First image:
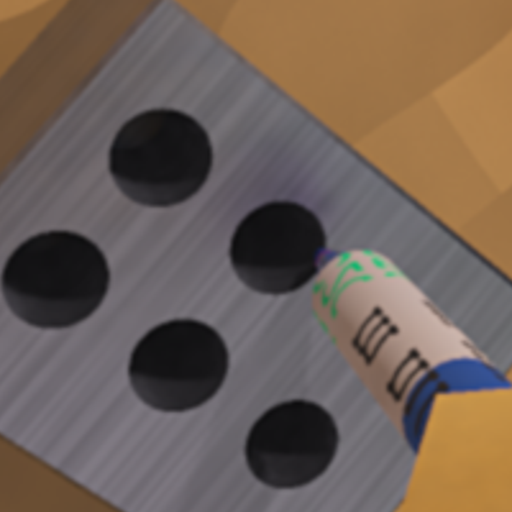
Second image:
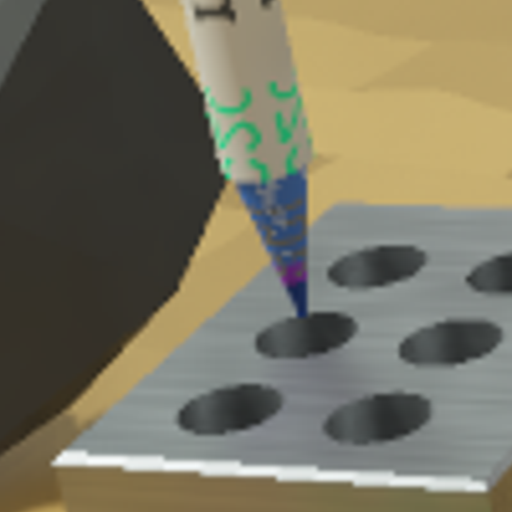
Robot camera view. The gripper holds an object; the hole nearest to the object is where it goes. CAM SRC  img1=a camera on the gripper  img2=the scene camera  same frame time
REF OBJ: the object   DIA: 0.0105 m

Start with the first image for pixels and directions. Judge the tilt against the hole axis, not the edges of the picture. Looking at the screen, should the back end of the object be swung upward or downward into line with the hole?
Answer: downward
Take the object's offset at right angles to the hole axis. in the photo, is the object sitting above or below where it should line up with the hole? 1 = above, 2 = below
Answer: 2
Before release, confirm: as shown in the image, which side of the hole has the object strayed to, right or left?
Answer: Right
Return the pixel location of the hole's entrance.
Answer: (278, 248)
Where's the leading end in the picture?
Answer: (320, 252)
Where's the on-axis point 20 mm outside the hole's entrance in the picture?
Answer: (319, 296)
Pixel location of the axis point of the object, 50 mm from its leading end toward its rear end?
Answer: (431, 381)
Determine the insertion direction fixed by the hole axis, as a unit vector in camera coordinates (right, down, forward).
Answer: [-0.42, -0.20, 0.89]
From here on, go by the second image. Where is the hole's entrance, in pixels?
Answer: (306, 335)
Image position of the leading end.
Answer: (302, 315)
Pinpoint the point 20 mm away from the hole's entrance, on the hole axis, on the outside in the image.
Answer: (273, 174)
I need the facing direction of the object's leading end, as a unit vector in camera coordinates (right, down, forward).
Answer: [0.15, 0.87, 0.47]
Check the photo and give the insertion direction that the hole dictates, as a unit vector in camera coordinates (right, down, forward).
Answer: [0.14, 0.89, 0.43]
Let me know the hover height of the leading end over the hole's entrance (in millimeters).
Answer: 0 mm
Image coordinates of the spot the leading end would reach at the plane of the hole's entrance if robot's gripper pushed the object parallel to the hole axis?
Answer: (303, 317)
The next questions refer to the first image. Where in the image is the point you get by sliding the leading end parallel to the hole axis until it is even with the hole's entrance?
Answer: (320, 251)
